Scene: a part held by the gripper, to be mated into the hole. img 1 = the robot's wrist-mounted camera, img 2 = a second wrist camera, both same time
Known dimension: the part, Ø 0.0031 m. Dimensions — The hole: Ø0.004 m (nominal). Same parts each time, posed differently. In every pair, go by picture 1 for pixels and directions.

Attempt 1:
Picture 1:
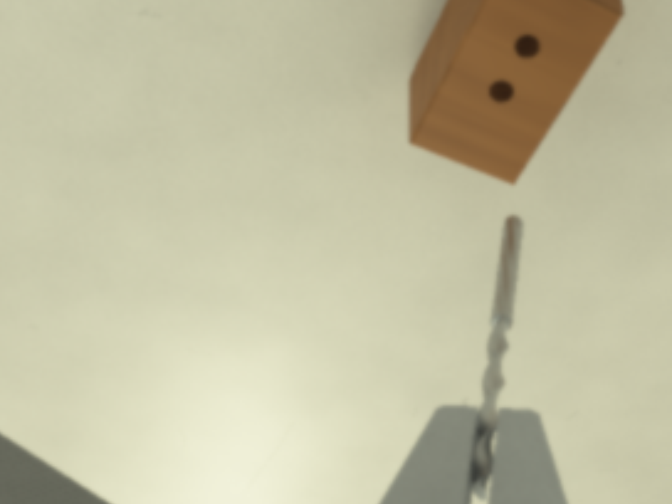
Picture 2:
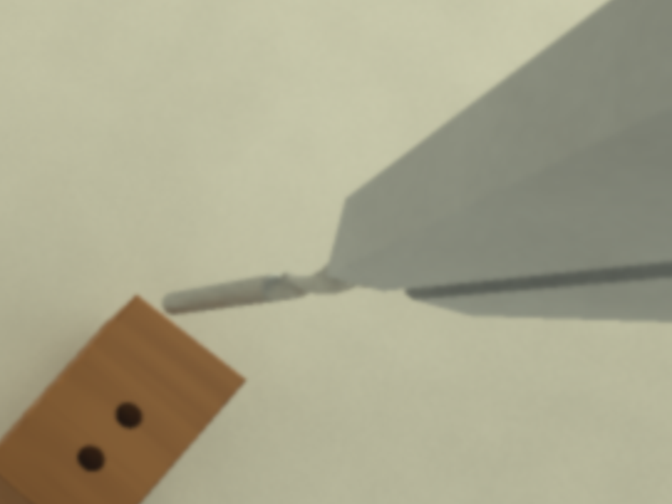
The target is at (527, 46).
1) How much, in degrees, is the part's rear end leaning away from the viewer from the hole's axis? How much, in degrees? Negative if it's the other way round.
-11.4

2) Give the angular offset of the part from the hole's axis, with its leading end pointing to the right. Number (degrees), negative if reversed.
5.6

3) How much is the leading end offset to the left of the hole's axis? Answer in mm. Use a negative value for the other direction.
4
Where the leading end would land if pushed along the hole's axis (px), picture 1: (509, 157)

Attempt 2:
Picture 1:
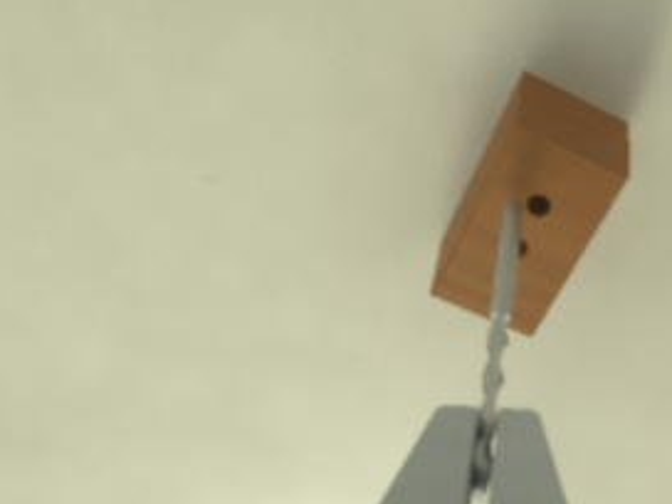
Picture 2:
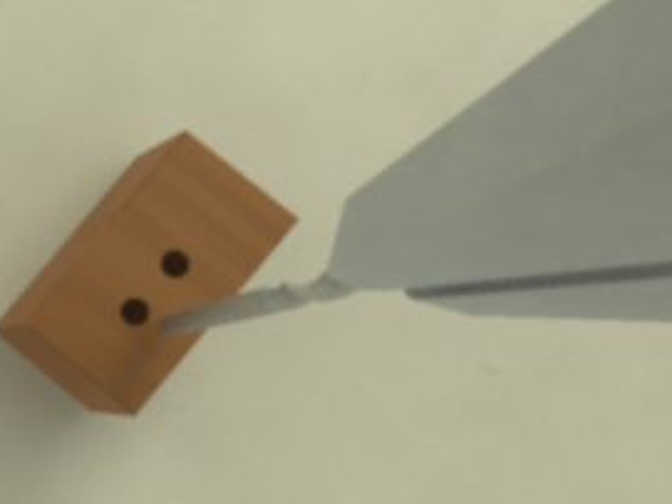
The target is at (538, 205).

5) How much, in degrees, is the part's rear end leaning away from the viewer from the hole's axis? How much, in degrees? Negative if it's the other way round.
3.8

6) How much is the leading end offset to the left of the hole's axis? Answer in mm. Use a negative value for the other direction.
4
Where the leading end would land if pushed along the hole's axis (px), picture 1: (514, 198)

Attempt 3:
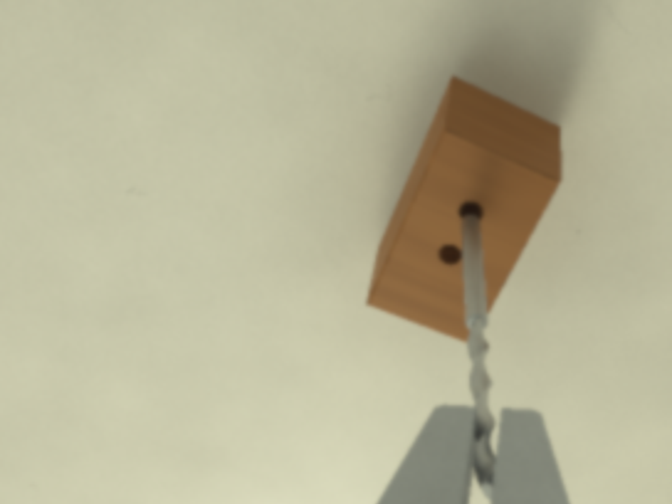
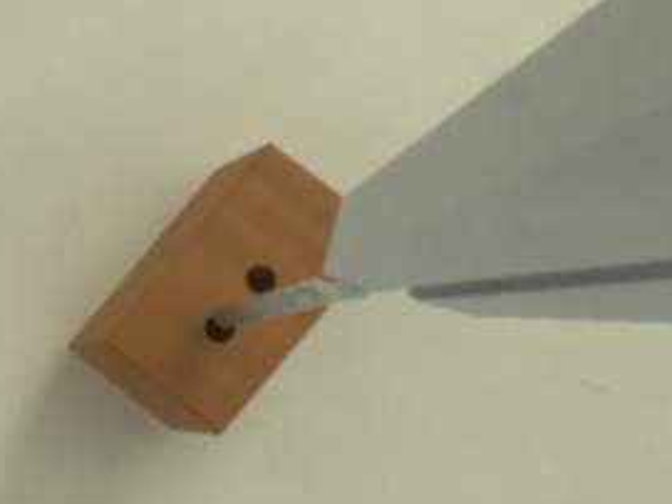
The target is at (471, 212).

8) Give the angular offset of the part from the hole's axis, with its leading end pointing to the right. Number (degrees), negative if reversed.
-5.0
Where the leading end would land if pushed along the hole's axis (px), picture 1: (470, 221)

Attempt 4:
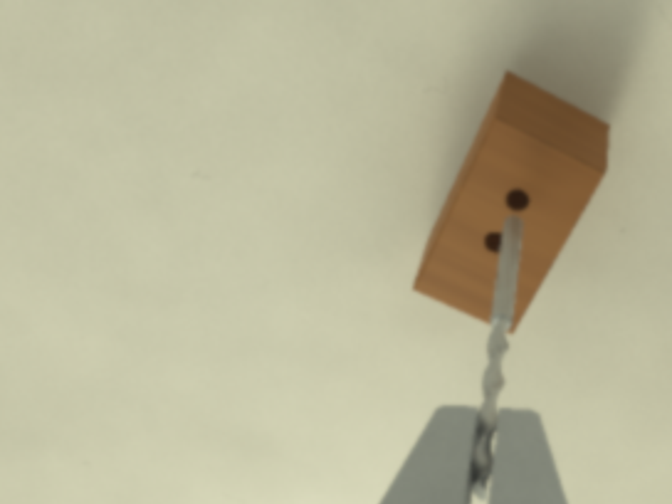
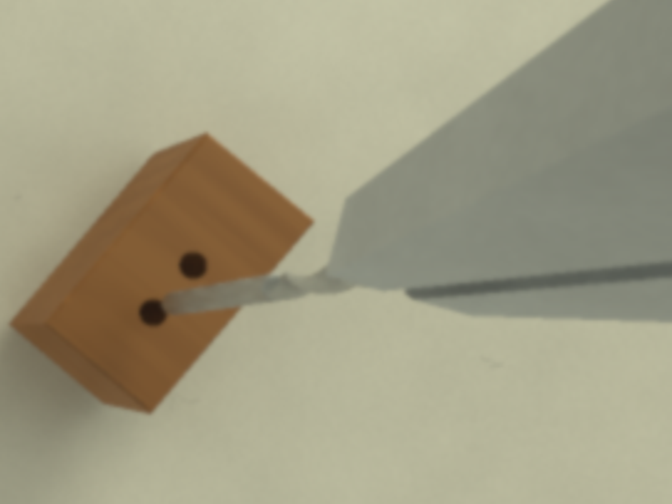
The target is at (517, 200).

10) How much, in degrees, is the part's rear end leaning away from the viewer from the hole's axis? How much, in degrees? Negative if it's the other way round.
2.2

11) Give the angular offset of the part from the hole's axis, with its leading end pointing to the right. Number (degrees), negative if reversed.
-2.1
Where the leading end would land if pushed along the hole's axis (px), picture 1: (516, 207)

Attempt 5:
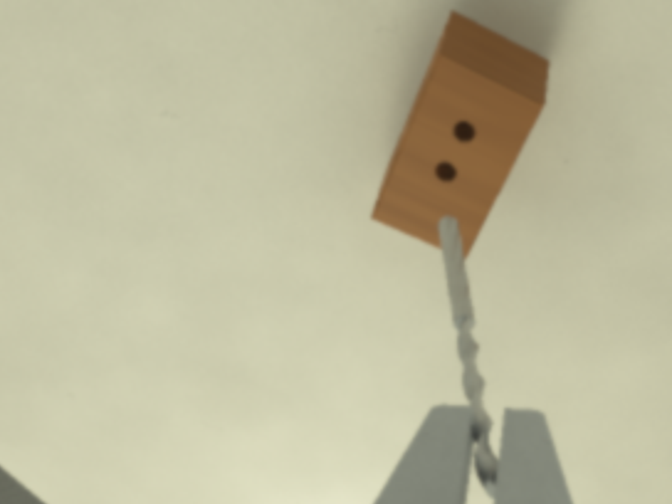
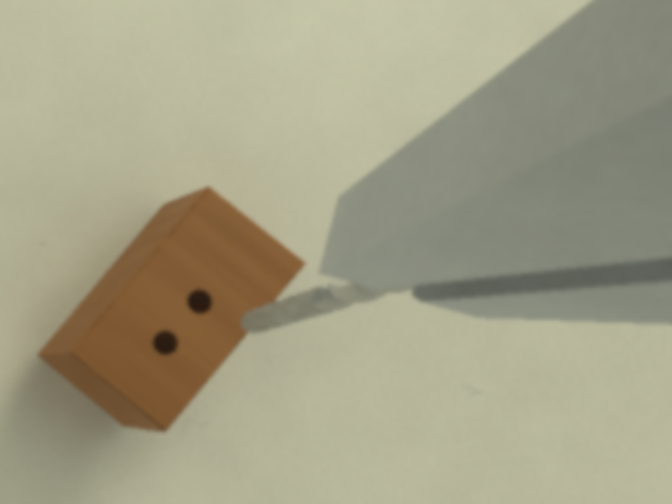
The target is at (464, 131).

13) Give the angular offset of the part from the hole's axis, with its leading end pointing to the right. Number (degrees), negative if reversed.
-11.0

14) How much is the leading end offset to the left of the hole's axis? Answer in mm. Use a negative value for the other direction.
-1
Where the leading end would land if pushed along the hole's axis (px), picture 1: (465, 142)
